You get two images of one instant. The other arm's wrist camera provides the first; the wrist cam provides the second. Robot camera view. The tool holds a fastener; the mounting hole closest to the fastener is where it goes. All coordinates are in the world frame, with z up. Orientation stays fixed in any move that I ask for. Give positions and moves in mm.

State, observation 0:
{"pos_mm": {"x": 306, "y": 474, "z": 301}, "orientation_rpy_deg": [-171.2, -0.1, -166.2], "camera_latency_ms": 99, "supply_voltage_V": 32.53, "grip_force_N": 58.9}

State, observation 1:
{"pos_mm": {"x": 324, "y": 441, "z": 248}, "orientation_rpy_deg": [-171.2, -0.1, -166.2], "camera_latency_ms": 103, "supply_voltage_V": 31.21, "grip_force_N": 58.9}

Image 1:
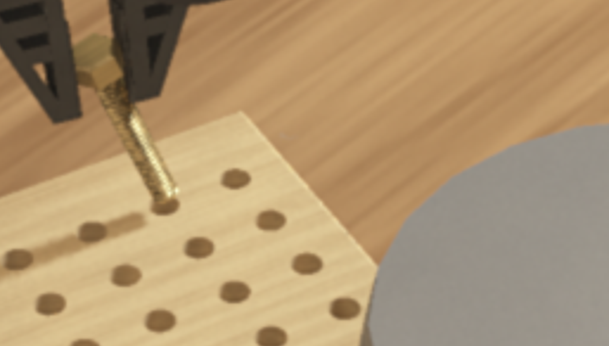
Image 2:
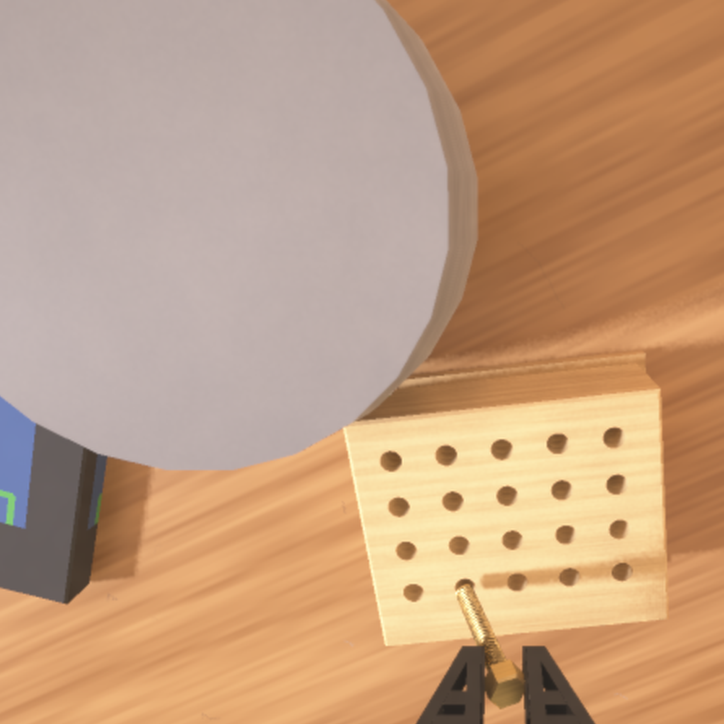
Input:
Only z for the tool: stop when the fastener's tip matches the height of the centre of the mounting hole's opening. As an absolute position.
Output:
{"x": 324, "y": 441, "z": 245}
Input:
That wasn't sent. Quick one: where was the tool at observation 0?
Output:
{"x": 306, "y": 474, "z": 301}
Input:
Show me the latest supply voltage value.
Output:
31.21 V
